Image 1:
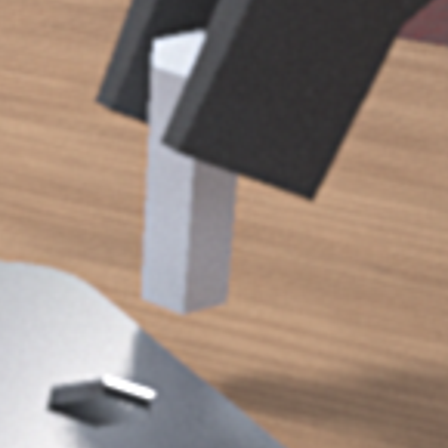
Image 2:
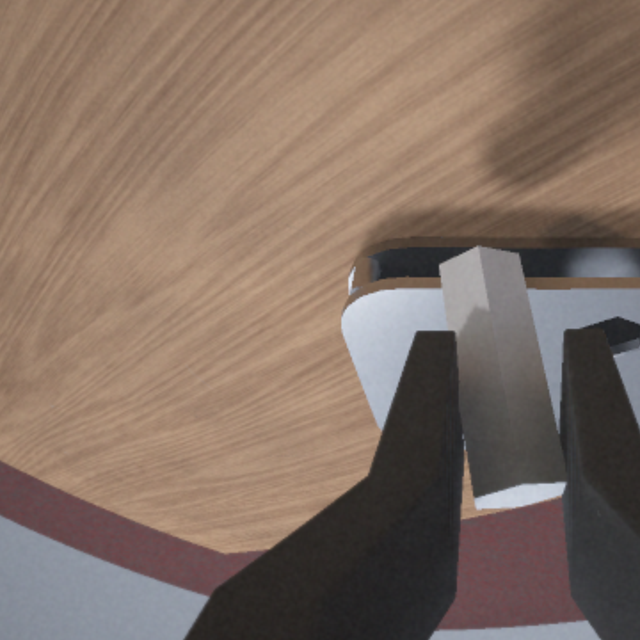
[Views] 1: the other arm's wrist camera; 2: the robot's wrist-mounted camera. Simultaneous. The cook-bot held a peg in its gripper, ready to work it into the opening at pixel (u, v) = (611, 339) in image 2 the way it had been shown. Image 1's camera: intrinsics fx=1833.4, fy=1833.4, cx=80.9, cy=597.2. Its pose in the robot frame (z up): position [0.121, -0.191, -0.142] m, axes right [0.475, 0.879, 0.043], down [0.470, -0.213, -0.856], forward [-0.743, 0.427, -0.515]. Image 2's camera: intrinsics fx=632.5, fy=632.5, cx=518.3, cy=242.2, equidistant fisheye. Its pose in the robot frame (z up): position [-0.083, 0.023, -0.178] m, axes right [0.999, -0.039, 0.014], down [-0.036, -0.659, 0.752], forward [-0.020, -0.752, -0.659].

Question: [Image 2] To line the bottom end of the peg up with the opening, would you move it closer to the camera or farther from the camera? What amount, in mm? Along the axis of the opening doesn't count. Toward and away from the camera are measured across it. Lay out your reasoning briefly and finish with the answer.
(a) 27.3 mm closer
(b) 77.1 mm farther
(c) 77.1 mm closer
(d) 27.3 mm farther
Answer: Image 2: tip at (479, 271), opening at (611, 339)
Image 1: tip at (185, 287), opening at (100, 401)
Let g be the gap along the axis, d the offset away from image 2's camera, and s the offset to the right in image 2
s ≈ -22.2 mm
In image 2 it looks -12.8 mm out along the axis: 0.85 g + 0.53 d + 0.06 s = -12.8
In image 1 it looks 11.4 mm across the axis (right is positive): -0.85 d + 0.53 s = 11.4
Solving: g = 3.5 mm, d = -27.3 mm
Final answer: d

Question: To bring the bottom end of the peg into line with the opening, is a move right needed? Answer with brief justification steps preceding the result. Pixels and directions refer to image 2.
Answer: Tip at (479, 271), opening at (611, 339)
Gap along the axis ≈ 3.4 mm
Pushed straight in, it lands at (480, 255)
Its miss has a component of 125.7 px left
Scale that way ≈ 5.67 px/mm
Offset = 125.7 / 5.67 = 22.2 mm
Final answer: yes

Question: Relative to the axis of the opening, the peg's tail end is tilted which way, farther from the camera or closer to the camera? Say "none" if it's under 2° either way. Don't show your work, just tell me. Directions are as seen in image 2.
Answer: farther

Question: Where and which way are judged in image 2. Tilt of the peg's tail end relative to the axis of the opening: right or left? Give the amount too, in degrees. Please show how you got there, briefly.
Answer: Tip at (479, 271)
30 mm back along its center line: (513, 455)
If it were straight, that would be at (475, 450)
The difference has a component of 35.4 px right
At about 7.5 px/mm, that's 35.4 / 7.5 = 4.7 mm
Its tail end leans asin(4.7 / 30) = 9° that way, so its tip points left
Final answer: right, 9°
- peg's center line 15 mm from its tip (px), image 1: (191, 195)
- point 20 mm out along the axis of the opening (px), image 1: (108, 255)
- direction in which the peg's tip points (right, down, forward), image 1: [-0.02, 0.74, 0.67]
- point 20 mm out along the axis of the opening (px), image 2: (622, 433)
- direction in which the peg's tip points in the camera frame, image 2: [-0.18, -0.81, 0.56]
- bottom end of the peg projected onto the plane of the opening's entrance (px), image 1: (183, 309)
